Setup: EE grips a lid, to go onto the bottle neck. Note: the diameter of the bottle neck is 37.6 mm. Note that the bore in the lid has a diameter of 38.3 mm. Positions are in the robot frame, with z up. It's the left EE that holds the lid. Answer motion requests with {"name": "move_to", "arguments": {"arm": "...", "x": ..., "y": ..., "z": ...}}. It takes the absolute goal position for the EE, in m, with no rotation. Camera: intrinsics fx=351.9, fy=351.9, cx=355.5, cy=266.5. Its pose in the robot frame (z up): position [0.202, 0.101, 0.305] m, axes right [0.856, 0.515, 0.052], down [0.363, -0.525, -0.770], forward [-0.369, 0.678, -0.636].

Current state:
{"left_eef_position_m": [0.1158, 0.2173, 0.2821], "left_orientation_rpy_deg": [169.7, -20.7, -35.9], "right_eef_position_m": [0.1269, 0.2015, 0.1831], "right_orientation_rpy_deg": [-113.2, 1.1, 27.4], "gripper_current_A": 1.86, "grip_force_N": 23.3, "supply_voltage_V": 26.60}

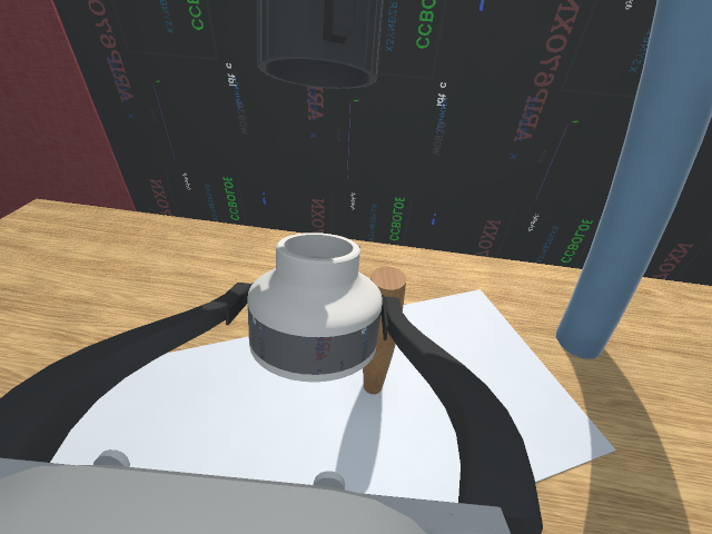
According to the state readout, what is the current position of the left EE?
[0.1158, 0.2173, 0.2821]
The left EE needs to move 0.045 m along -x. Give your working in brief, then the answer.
Now at [0.1158, 0.2173, 0.2821]
Move by [-0.0450, 0.0000, 0.0000]
x: 0.1158 - 0.0450 = 0.0708
y: 0.2173 + 0.0000 = 0.2173
z: 0.2821 + 0.0000 = 0.2821
Answer: {"name": "move_to", "arguments": {"arm": "left", "x": 0.0708, "y": 0.2173, "z": 0.2821}}
